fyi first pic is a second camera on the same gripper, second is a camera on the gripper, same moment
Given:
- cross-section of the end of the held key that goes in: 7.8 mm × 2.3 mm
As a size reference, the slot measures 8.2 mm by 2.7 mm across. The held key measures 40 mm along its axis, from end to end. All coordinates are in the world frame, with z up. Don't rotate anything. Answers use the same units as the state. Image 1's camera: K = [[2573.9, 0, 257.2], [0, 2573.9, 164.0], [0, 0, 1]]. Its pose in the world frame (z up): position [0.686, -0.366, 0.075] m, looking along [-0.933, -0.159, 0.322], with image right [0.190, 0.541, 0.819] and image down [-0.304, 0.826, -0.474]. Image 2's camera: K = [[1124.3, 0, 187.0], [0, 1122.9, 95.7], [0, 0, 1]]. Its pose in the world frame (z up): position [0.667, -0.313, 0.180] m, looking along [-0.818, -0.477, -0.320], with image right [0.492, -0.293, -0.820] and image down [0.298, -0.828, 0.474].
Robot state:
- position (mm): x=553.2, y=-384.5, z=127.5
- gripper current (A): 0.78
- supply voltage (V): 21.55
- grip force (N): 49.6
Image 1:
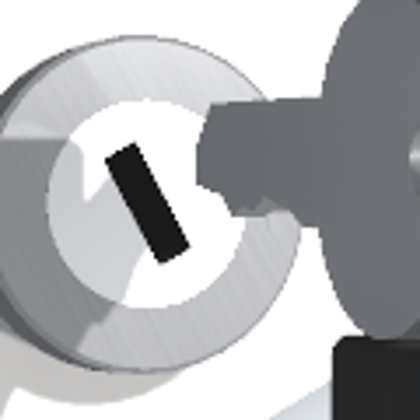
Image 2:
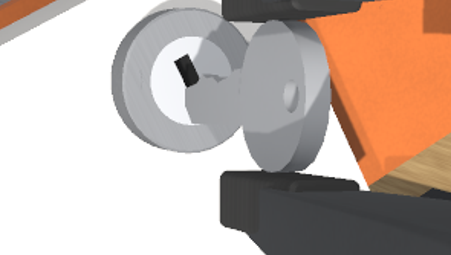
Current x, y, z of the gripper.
x=553.2, y=-384.5, z=127.5
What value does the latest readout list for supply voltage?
21.55 V
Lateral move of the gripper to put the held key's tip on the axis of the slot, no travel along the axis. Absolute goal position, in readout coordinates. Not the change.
x=553.0, y=-383.7, z=124.2
